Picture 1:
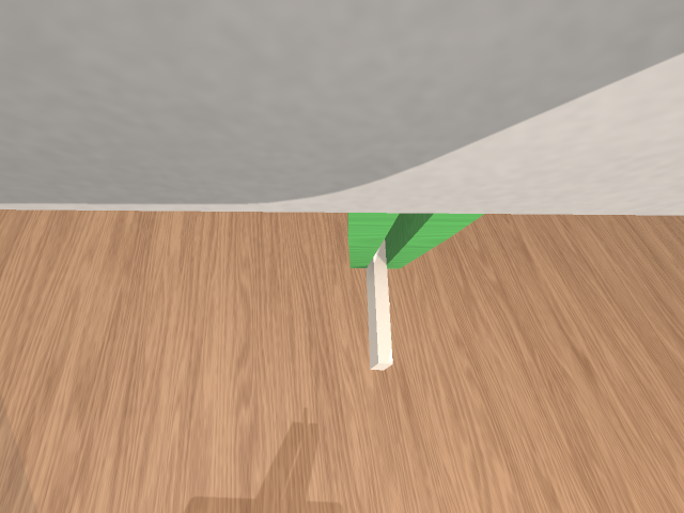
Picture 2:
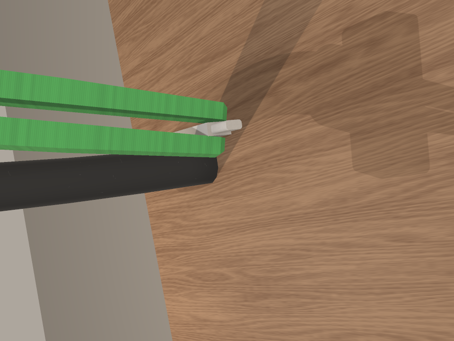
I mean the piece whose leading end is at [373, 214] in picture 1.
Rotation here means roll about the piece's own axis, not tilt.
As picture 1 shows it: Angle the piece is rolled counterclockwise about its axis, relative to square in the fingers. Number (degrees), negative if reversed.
-12
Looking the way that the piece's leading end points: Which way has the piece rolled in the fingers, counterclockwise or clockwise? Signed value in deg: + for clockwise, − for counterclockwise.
12
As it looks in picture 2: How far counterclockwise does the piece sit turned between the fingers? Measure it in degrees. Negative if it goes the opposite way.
12
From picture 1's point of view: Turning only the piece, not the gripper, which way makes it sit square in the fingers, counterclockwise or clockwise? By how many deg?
counterclockwise, 12°
